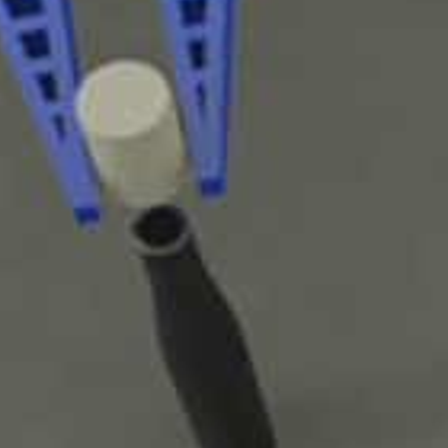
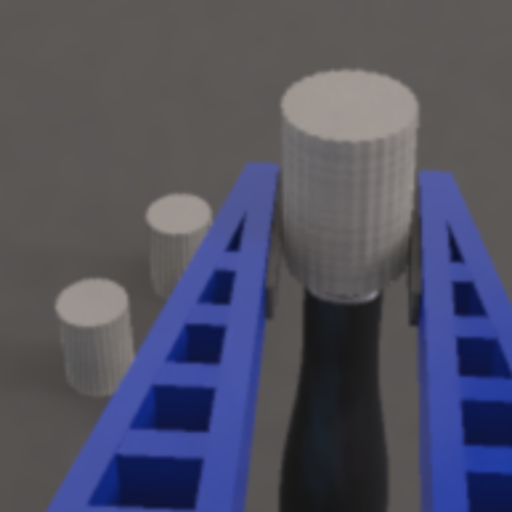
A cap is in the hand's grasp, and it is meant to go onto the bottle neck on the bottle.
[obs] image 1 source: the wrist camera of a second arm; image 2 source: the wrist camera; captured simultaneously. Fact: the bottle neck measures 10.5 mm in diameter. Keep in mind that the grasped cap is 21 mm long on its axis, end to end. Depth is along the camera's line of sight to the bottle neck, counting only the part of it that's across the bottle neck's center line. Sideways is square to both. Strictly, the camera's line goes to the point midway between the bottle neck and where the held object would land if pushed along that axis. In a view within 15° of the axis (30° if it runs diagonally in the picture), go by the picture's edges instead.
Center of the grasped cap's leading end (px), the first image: (144,169)
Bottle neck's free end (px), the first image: (160,226)
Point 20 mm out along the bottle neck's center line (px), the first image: (137,163)
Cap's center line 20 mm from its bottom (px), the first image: (123,104)
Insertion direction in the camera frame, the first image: [0.04, 0.52, 0.86]
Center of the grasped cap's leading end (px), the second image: (346,256)
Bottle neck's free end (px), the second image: (344,275)
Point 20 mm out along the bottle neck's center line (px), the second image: (350,149)
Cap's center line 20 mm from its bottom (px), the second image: (349,114)
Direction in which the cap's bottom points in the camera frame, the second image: [-0.02, 0.80, 0.60]
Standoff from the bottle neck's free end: 8.8 mm
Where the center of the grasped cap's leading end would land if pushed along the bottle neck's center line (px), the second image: (343,309)
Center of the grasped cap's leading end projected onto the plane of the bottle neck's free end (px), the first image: (154,197)

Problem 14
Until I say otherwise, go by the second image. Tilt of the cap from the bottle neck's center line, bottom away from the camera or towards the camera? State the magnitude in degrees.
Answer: Towards, 2°

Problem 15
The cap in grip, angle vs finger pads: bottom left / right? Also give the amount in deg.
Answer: Right, 1°

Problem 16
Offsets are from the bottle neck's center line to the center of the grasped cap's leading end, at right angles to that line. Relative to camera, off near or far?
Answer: Near

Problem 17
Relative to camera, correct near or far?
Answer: Far
